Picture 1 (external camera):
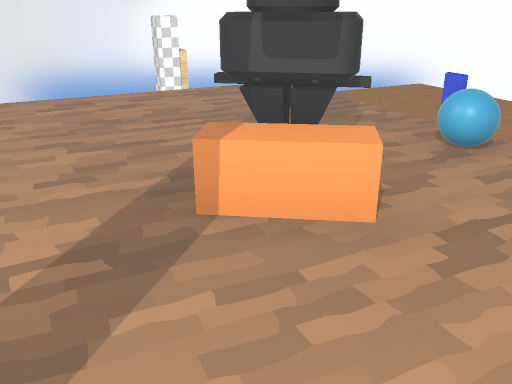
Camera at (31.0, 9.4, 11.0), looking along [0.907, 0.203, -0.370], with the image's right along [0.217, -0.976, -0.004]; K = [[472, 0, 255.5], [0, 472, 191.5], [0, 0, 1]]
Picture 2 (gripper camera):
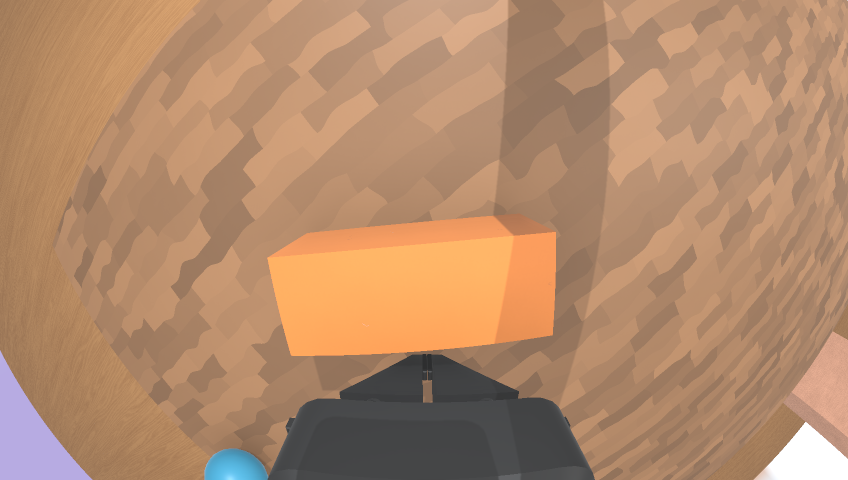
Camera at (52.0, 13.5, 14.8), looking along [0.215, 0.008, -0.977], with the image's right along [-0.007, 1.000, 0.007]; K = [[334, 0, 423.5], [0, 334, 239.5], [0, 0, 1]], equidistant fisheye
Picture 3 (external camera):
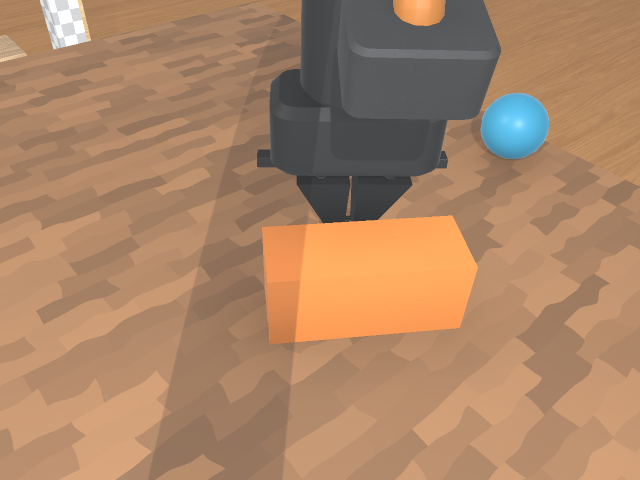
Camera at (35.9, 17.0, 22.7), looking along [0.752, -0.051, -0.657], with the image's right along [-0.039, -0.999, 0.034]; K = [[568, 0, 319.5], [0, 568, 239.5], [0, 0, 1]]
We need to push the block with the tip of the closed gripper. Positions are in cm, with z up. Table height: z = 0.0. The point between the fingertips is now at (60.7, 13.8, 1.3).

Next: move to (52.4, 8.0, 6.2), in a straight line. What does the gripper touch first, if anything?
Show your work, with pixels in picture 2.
Path of the gripper's tip: (426, 358) to (230, 189)
Height above the table: 1.3 cm to 6.2 cm
After 1.5 cm, a finger hits the block at (359, 354).
Answer: The block
